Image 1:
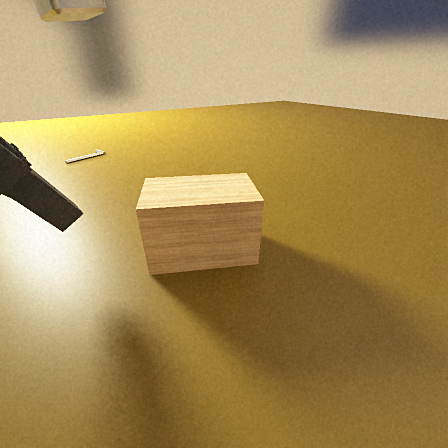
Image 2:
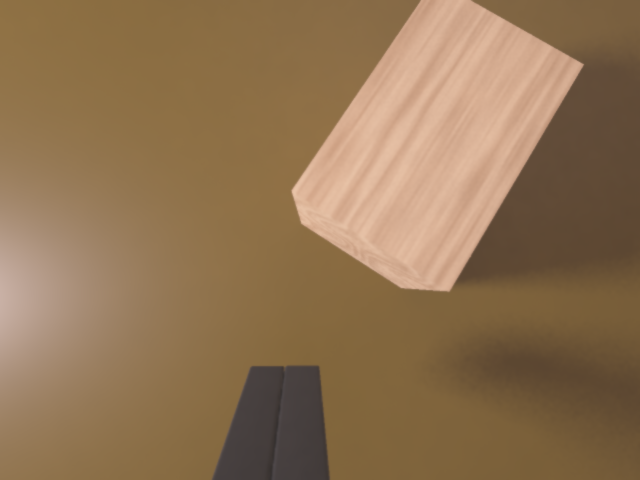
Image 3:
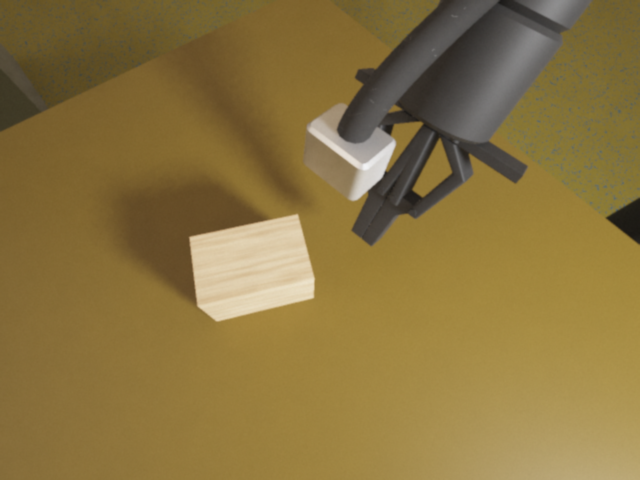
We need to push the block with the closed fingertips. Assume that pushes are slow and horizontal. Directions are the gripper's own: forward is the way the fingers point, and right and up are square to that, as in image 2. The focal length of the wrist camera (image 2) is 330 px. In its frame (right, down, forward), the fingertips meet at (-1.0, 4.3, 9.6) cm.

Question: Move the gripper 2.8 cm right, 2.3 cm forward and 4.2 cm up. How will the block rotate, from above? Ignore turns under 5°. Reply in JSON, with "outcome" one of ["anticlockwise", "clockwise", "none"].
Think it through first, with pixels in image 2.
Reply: The push goes from (286, 388) to (377, 225).
In image 2, it goes mostly up.
The center of mass is at (415, 159). Projected to the push's height, it's at (426, 145).
The push's line passes through the center of mass.
Pushing up, through the center of mass, slides it with almost no turn.
Answer: {"outcome": "none"}

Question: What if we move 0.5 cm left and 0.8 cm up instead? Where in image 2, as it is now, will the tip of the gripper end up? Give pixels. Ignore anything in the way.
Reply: (265, 366)

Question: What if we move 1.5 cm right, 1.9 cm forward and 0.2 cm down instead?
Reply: (335, 347)
